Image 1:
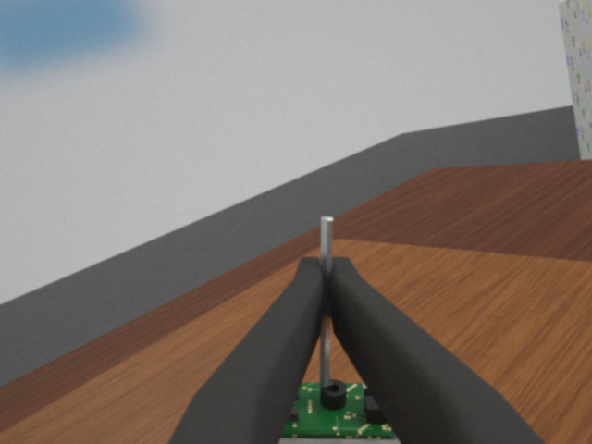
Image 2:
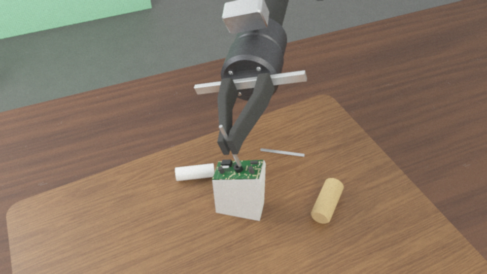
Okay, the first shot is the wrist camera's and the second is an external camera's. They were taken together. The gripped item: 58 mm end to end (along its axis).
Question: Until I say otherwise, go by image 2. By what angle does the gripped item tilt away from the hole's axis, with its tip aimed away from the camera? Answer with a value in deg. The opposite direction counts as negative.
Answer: 0

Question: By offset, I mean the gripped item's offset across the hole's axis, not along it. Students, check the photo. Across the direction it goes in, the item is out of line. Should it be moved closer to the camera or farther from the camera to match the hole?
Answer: Farther

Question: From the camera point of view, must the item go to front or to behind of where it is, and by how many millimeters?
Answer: To behind, 1.7 mm

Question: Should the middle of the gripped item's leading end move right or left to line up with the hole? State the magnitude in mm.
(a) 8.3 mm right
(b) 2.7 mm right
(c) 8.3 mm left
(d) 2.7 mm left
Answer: d

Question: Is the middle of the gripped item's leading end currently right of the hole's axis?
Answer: Yes
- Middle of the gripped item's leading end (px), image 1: (324, 384)
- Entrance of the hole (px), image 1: (333, 387)
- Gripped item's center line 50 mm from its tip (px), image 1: (326, 243)
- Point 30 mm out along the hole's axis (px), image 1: (335, 306)
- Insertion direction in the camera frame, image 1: [0.00, 0.97, 0.26]
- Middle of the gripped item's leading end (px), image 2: (239, 165)
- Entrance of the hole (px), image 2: (237, 166)
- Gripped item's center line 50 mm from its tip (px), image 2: (223, 132)
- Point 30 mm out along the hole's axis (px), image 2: (227, 147)
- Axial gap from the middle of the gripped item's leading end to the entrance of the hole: 1.3 mm
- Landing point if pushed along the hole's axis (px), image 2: (240, 166)
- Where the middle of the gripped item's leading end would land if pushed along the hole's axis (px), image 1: (324, 387)
